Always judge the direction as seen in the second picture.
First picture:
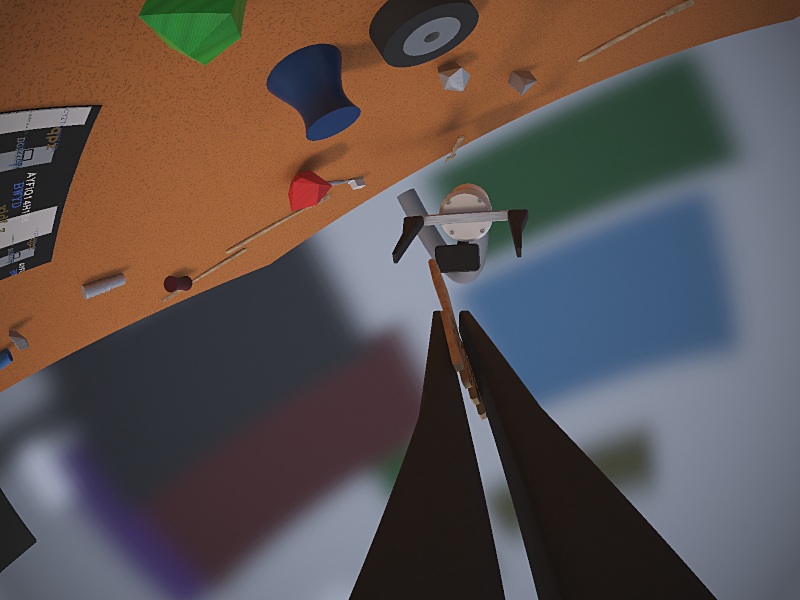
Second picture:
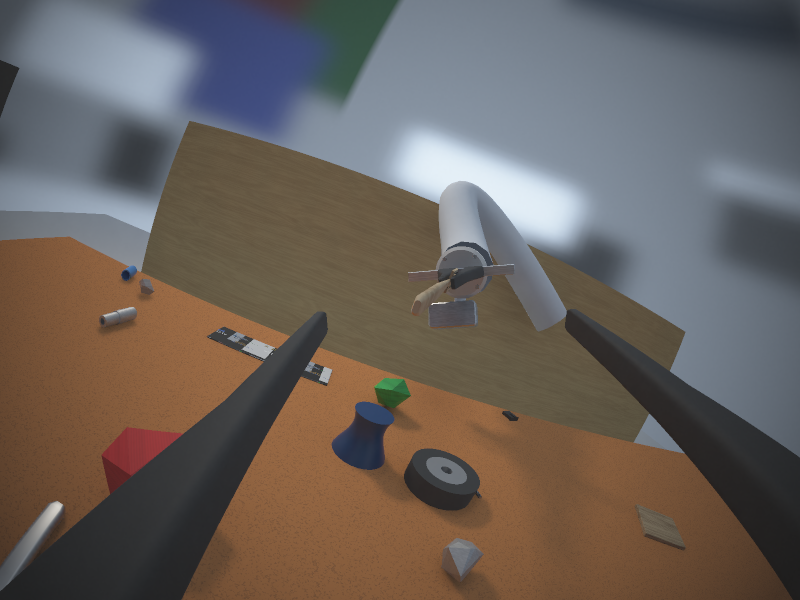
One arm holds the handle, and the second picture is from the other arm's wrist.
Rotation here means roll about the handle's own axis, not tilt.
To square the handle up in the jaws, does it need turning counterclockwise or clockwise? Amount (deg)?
Counterclockwise, 27°
